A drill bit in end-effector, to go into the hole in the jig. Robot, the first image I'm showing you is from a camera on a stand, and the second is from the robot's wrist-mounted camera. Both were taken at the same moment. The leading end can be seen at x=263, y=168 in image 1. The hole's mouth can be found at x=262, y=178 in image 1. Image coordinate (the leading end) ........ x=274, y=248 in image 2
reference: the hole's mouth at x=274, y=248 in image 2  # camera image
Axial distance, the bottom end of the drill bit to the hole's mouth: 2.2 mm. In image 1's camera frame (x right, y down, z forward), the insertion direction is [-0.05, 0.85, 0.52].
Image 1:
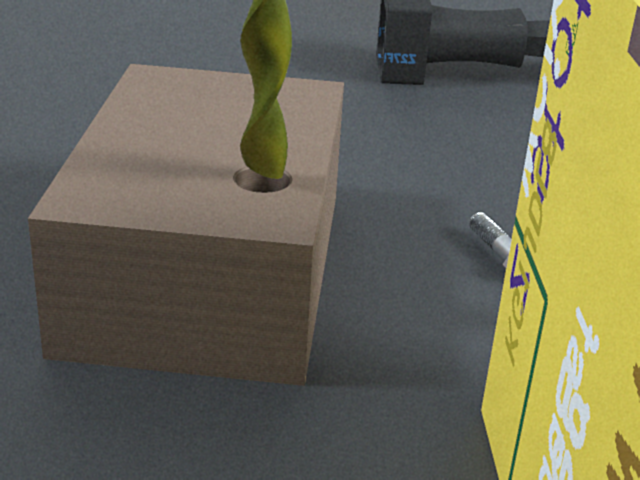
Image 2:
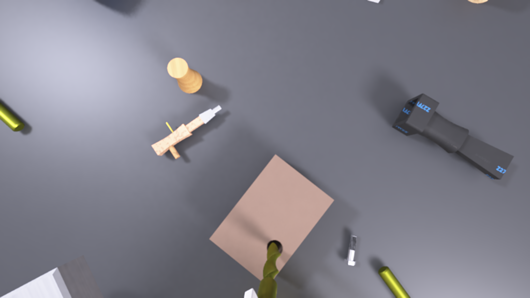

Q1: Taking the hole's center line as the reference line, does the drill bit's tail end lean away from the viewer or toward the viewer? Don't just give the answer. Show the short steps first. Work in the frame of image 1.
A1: If it were straight, the drill bit would be seen about 62° from end-on
It's seen about 53° from end-on
Its tail end leans 62 - 53 = 9° toward the viewer, so its leading end points away from the viewer
Answer: Toward
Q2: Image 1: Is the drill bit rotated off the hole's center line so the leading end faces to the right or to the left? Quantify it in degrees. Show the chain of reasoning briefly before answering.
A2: Leading end at x=263, y=168
30 mm back along its center line: x=266, y=34
If it were straight, that would be at x=267, y=22
The difference has a component of 1.0 px to the left
At about 5.54 px/mm, that's 1.0 / 5.54 = 0.2 mm
Its tail end leans asin(0.2 / 30) = 0° that way
Answer: 0°
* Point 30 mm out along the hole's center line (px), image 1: x=266, y=34
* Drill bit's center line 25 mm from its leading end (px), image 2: x=271, y=265
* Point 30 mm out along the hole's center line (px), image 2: x=275, y=261
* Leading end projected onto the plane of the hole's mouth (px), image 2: x=274, y=248
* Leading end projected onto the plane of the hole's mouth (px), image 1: x=263, y=178
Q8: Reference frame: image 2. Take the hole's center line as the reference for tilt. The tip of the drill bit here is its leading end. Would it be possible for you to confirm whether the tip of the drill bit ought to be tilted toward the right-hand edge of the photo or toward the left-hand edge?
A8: It ought to be tilted toward the left-hand edge.
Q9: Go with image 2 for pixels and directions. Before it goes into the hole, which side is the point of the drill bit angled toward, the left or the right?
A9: It's angled toward the right.
